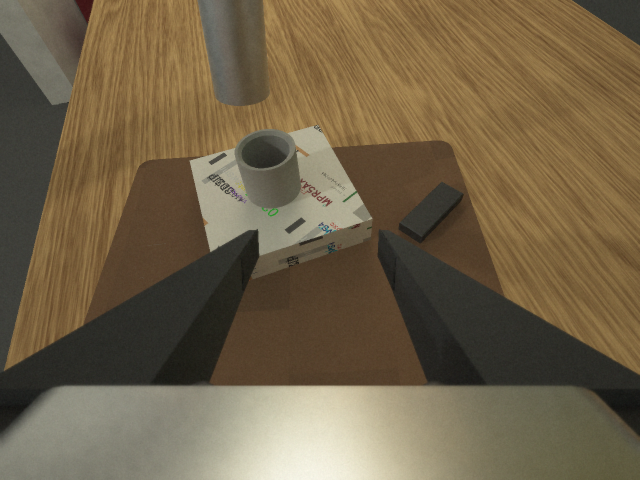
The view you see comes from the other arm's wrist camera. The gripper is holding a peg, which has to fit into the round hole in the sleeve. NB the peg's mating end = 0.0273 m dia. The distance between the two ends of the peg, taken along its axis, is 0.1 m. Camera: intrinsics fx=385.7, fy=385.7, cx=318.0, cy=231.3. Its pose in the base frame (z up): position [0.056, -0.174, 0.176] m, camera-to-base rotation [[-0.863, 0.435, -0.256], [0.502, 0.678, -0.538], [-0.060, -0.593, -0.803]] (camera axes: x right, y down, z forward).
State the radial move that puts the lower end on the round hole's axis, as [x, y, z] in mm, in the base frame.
[-4.0, 3.4, 0.0]
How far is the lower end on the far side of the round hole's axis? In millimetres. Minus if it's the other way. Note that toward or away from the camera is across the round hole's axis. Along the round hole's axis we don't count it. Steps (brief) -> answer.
Lower end at [242, 92], round hole at [265, 148]
Gap along the axis ≈ 36.1 mm
Pushed straight in, it lands at [256, 148]
Its miss has a component of 2.4 px further from the camera
Scale that way ≈ 1.15 px/mm
Offset = 2.4 / 1.15 = 2.1 mm
Answer: 2.1
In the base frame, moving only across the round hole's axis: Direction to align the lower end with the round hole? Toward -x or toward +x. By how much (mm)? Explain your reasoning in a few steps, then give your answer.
Move to the right ≈ 4.8 mm, along [-0.96, 0.28, 0.00]
Move further from the camera ≈ -2.1 mm, along [-0.28, -0.96, 0.00]
x: 4.8 × -0.96 + -2.1 × -0.28 = -4.0 mm
Answer: -x, 4.0 mm
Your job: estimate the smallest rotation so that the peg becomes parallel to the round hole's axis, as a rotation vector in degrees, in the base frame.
[-5, 8, 0]
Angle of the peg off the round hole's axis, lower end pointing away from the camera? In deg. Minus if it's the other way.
-7
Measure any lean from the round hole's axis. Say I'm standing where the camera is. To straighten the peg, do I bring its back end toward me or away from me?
Toward
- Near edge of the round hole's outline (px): [269, 165]
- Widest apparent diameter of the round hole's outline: 49 px
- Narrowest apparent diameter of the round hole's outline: 32 px
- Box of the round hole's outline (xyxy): [240, 132, 289, 166]
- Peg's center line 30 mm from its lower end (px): [234, 28]
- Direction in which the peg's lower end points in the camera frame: [-0.01, 0.71, 0.71]
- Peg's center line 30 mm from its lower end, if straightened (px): [227, 32]
